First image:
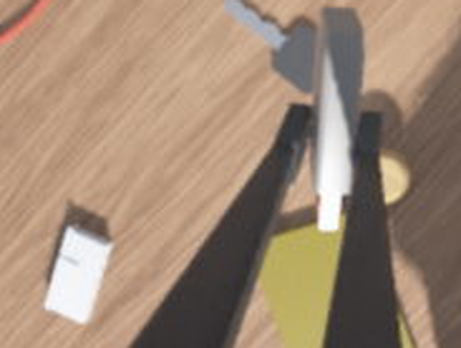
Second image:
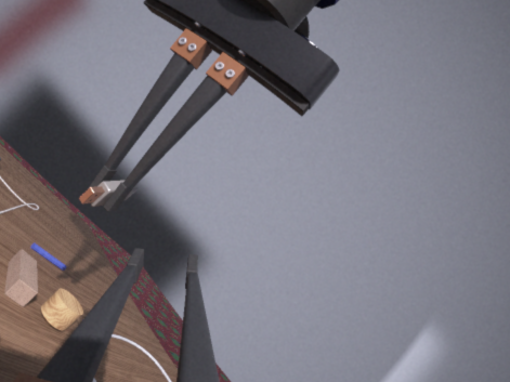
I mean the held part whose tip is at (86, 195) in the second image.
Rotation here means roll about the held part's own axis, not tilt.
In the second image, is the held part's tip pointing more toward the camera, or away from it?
toward

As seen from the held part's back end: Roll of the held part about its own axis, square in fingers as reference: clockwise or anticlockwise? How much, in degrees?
anticlockwise, 13 deg

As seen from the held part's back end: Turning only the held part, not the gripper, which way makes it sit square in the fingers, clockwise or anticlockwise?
clockwise

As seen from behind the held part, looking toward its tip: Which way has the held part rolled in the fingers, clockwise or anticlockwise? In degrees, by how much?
anticlockwise, 13 deg
